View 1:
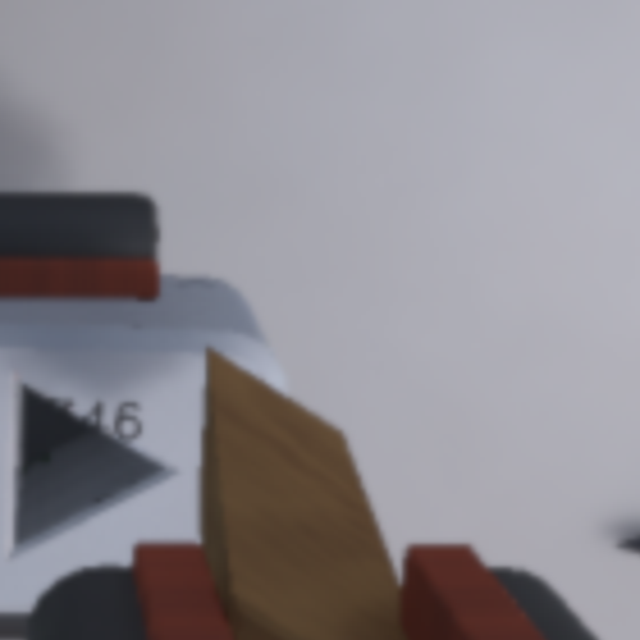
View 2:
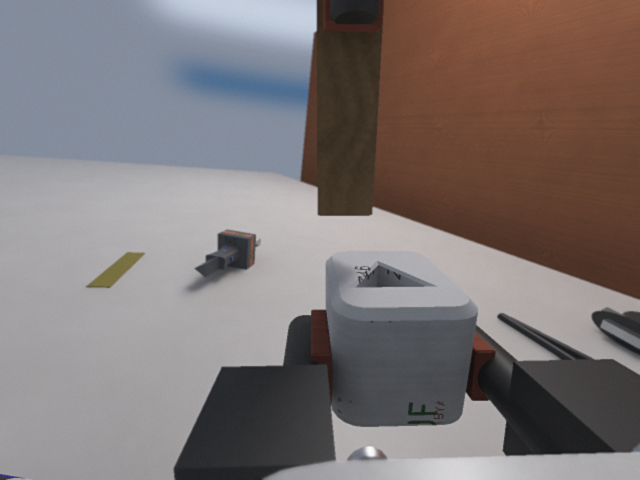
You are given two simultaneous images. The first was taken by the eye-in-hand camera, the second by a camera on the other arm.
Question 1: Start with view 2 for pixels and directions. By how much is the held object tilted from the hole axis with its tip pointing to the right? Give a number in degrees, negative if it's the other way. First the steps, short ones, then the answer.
Tip at (343, 212)
50 mm back along its center line: (347, 39)
If it were straight, that would be at (347, 42)
The difference has a component of 1.0 px to the right
At about 3.52 px/mm, that's 1.0 / 3.52 = 0.3 mm
Its rear end leans asin(0.3 / 50) = 0° that way
So: 0

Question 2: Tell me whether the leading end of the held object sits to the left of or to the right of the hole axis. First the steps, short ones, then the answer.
Tip at (343, 212), hole at (387, 276)
Gap along the axis ≈ 15.1 mm
Pushed straight in, it lands at (342, 255)
Its miss has a component of 45.2 px to the left
Scale that way ≈ 3.18 px/mm
Offset = 45.2 / 3.18 = 14.2 mm
So: left

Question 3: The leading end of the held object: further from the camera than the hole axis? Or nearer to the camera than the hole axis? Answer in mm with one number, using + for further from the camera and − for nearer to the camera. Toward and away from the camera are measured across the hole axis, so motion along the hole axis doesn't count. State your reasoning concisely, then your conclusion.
View 2: tip at (343, 212), hole at (387, 276)
View 1: tip at (249, 424), hole at (65, 468)
Let g be the gap along the axis, d the offset away from view 2's camera, and s the offset to the right in view 2
s ≈ -14.2 mm
In view 2 it looks 20.1 mm out along the axis: 0.93 g + 0.38 d + 0.03 s = 20.1
In view 1 it looks 19.7 mm across the axis (right is positive): 0.98 d - 0.18 s = 19.7
Solving: g = 14.9 mm, d = 17.5 mm
So: 17.5

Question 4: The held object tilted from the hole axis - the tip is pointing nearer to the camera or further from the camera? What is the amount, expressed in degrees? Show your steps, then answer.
If it were straight, the held object would be seen about 79° from end-on
It's seen about 75° from end-on
Its rear end leans 79 - 75 = 4° nearer to the camera, so its tip points further from the camera
So: 4 degrees further
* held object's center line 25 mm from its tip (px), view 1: (263, 510)
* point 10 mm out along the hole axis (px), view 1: (64, 499)
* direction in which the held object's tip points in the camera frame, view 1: [0.05, -0.15, 0.99]
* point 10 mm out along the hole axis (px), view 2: (389, 243)
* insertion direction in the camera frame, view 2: [0.00, 0.96, 0.28]
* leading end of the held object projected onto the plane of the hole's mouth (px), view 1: (234, 384)
